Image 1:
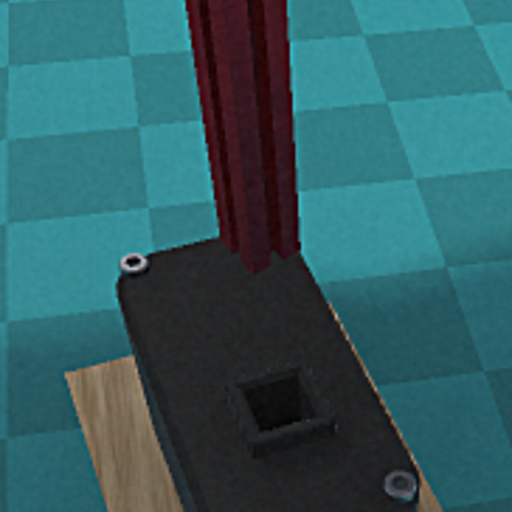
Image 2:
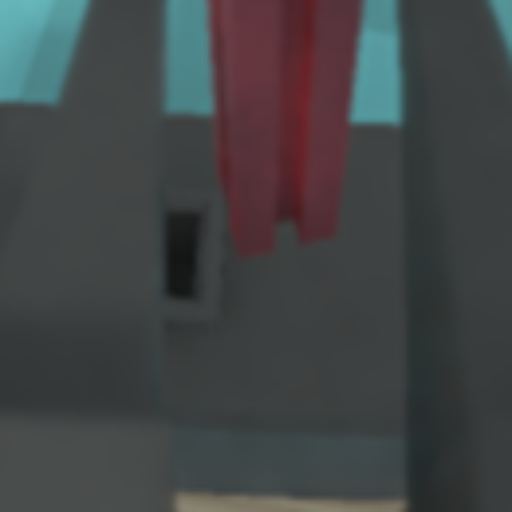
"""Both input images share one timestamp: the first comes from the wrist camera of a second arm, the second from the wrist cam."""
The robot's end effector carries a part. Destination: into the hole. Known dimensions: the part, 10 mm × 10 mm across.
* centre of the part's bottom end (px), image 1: (260, 246)
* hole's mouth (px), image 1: (279, 399)
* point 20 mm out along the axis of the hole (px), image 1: (271, 322)
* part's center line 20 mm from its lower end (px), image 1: (250, 147)
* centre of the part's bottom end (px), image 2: (275, 204)
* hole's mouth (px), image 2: (150, 249)
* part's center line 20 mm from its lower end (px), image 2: (277, 119)
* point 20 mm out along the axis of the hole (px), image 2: (144, 185)
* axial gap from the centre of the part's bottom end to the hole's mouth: 24.4 mm
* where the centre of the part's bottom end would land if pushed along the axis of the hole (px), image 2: (265, 280)
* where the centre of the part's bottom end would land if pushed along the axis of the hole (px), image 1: (270, 346)
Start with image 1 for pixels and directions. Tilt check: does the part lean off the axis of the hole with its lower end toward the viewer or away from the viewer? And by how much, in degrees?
2° away
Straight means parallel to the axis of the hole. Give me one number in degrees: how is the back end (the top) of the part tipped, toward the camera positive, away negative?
+2°
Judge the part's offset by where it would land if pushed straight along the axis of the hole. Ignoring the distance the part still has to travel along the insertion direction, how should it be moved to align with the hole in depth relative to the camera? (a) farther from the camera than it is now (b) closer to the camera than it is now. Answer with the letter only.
b
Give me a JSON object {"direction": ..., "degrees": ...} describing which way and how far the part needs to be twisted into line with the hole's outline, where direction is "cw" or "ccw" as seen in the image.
{"direction": "cw", "degrees": 16}
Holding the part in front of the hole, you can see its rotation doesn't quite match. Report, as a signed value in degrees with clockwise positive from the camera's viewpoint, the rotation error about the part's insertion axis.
-16 degrees
